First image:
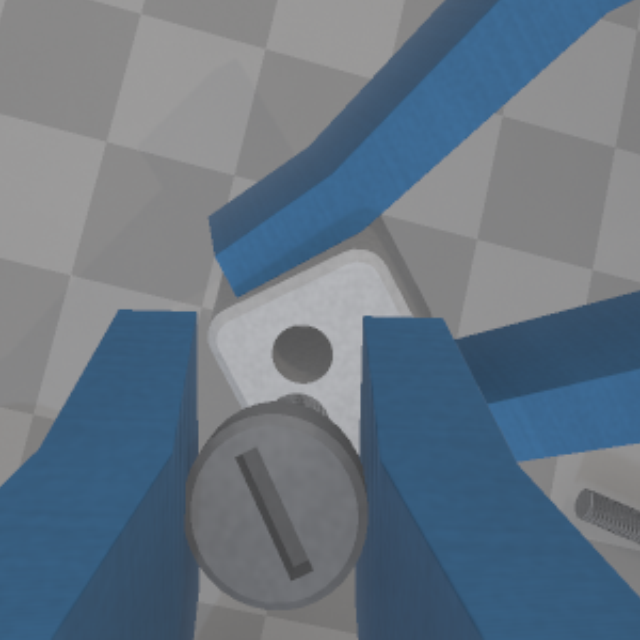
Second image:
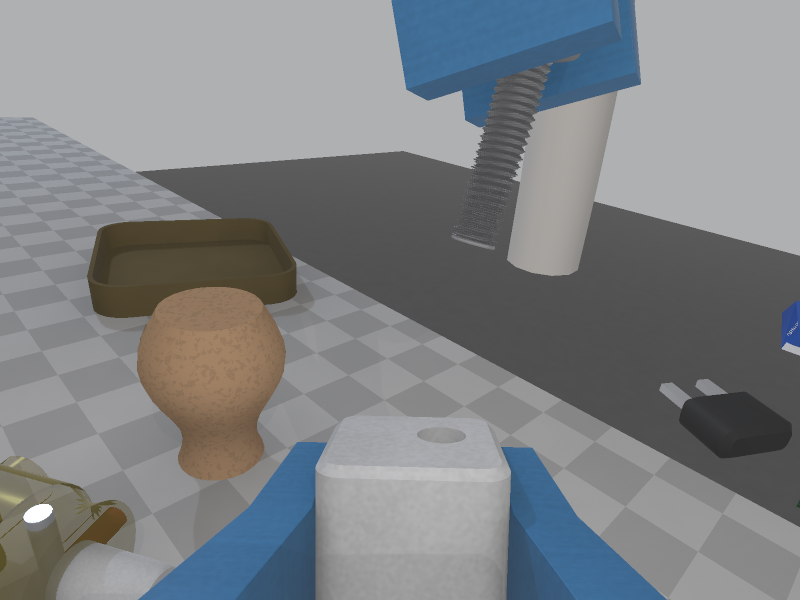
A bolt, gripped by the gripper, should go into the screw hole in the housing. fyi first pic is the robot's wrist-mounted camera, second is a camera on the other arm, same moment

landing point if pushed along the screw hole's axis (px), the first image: (301, 321)
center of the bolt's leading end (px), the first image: (297, 427)
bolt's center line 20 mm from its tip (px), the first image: (283, 476)

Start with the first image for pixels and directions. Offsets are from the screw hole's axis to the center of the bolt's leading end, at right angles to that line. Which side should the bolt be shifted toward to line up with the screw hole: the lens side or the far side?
the far side

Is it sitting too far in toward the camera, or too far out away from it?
Too far in toward the camera

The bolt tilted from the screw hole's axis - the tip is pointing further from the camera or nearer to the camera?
further
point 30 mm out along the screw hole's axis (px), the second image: (446, 211)
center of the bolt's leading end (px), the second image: (472, 243)
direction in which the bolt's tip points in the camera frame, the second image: [-0.27, 0.94, 0.20]
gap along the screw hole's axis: 26 mm
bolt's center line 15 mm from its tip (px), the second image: (508, 125)
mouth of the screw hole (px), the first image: (302, 354)
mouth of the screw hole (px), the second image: (441, 434)
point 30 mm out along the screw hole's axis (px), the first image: (298, 492)
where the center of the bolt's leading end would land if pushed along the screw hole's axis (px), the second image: (467, 439)

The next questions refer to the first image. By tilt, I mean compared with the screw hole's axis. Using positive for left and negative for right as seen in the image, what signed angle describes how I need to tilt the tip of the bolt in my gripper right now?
2°

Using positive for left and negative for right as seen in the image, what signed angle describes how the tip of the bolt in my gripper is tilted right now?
-2°
